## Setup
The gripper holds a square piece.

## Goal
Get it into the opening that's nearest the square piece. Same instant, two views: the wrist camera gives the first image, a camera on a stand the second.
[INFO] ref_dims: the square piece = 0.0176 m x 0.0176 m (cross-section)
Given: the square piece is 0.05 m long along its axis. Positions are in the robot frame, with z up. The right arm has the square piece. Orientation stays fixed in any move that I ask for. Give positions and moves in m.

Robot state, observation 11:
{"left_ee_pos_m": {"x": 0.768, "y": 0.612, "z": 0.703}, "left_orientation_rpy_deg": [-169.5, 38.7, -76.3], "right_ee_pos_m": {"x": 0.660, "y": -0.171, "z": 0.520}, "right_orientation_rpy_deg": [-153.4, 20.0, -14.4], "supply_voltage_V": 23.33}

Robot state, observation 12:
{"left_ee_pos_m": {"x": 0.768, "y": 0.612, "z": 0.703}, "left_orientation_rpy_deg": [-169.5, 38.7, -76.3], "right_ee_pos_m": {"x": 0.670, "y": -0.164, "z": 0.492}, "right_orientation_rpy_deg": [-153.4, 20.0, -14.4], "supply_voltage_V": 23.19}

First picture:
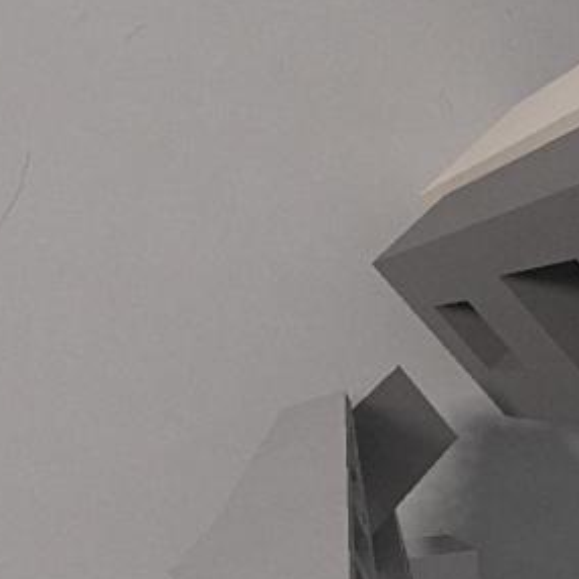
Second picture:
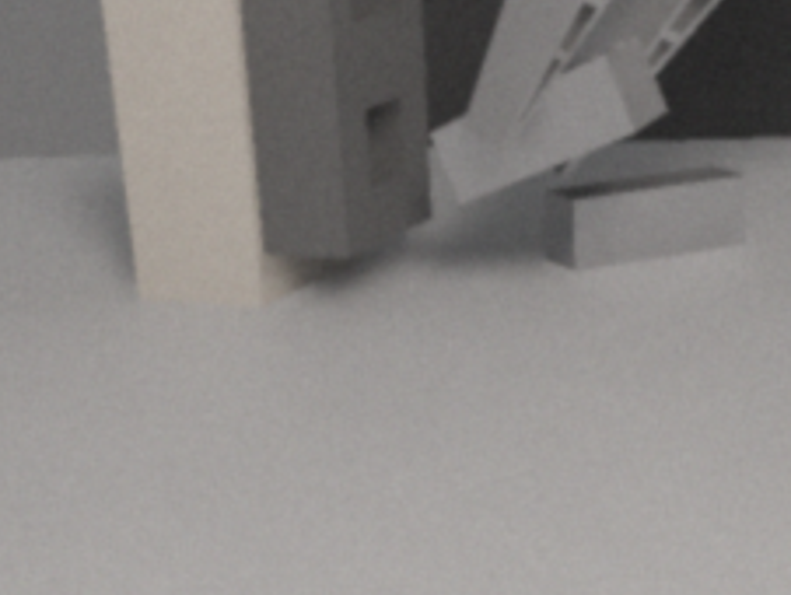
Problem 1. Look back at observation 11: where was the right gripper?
{"x": 0.660, "y": -0.171, "z": 0.520}

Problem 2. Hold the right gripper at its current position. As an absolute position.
{"x": 0.670, "y": -0.164, "z": 0.492}
